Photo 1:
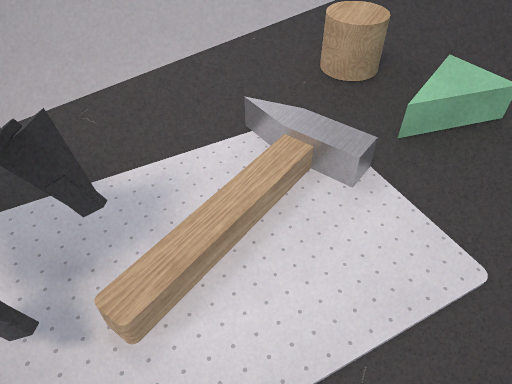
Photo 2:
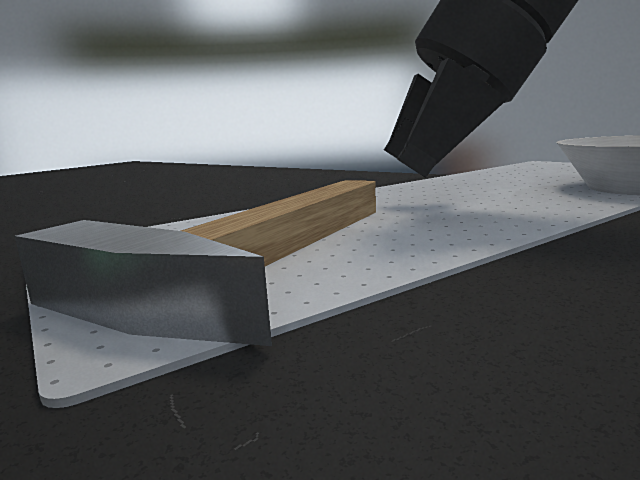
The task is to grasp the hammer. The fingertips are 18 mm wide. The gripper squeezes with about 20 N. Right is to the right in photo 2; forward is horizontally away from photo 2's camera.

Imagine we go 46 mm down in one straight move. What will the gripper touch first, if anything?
The table
